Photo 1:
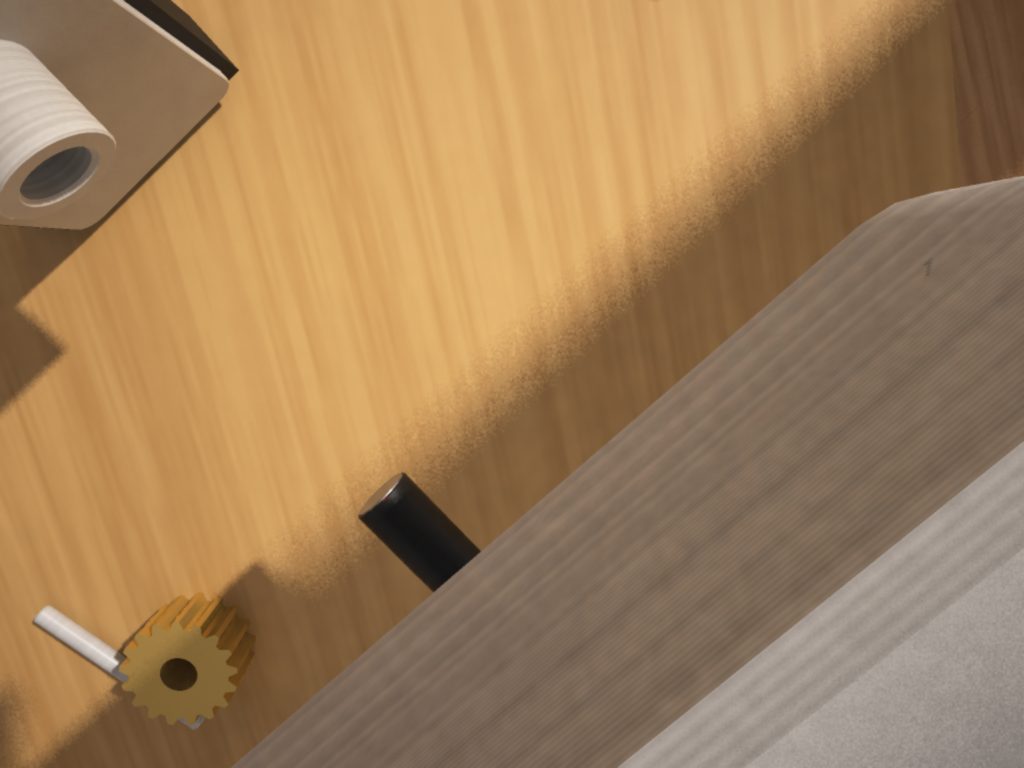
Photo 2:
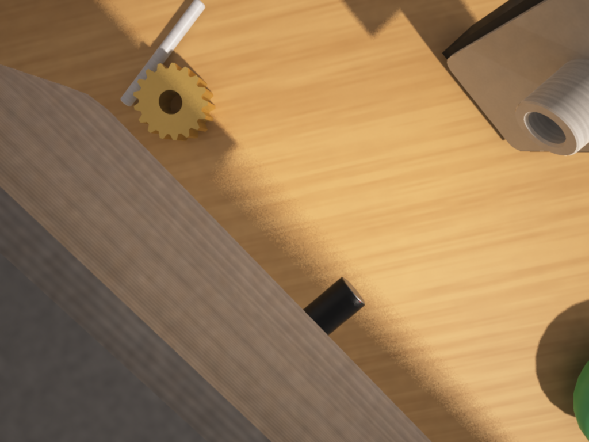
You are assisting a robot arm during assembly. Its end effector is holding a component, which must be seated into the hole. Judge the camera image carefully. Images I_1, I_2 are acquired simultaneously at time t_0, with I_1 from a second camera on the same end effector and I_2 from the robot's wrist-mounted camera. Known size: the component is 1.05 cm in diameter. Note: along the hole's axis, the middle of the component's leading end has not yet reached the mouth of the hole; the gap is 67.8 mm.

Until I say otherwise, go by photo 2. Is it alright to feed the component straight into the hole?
Yes. It's lined up and straight, so push it straight in.
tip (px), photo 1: (380, 493)
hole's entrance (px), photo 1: (60, 177)
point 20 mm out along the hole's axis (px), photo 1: (162, 278)
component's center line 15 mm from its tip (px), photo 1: (441, 555)
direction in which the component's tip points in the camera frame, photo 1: [-0.66, -0.73, -0.17]
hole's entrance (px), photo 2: (544, 129)
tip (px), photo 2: (354, 290)
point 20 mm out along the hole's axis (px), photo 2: (484, 180)
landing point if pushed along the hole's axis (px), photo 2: (543, 129)
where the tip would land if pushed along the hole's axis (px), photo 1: (62, 177)
